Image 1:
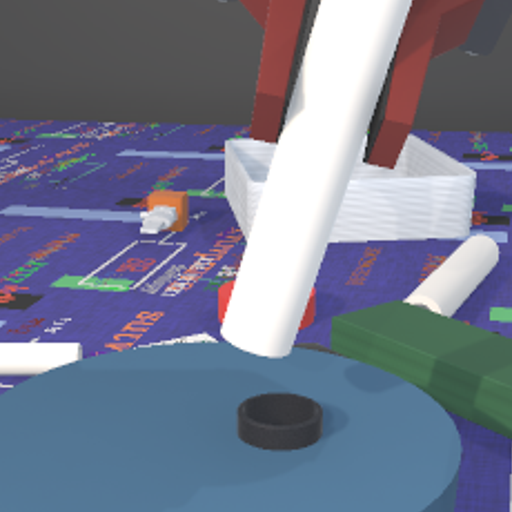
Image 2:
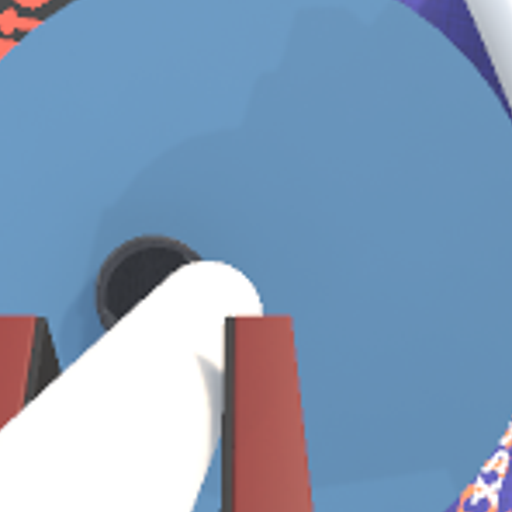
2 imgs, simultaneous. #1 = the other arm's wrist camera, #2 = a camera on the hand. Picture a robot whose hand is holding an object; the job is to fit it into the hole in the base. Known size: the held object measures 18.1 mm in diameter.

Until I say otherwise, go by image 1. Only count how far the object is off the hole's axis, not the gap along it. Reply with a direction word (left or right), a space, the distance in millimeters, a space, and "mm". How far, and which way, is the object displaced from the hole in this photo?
left 6.4 mm
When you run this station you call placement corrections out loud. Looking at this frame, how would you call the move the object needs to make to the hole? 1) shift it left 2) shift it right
2
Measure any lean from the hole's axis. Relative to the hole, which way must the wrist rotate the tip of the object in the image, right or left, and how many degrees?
Right, 17 degrees
